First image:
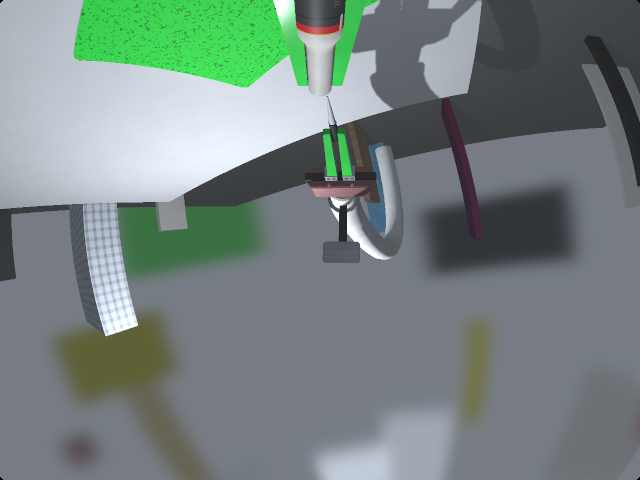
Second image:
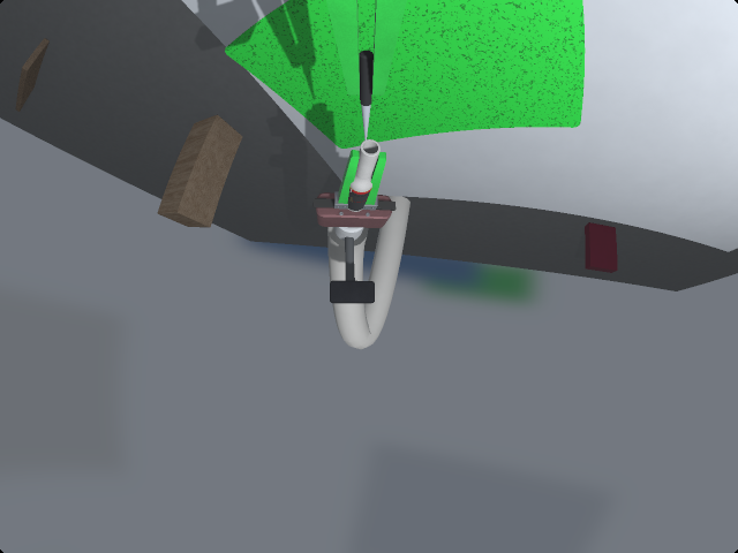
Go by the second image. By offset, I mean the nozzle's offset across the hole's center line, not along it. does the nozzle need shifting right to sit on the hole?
yes
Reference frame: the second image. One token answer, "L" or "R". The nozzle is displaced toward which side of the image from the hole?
L
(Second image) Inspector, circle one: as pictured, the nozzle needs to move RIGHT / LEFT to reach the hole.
Right
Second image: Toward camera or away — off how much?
1.8 mm toward the camera.
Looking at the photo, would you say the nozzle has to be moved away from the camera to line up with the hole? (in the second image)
Yes
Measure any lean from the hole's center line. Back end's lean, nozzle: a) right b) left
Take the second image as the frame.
b
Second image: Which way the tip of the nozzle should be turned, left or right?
It should be turned to the left.
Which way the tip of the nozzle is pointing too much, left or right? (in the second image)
It points too much to the right.
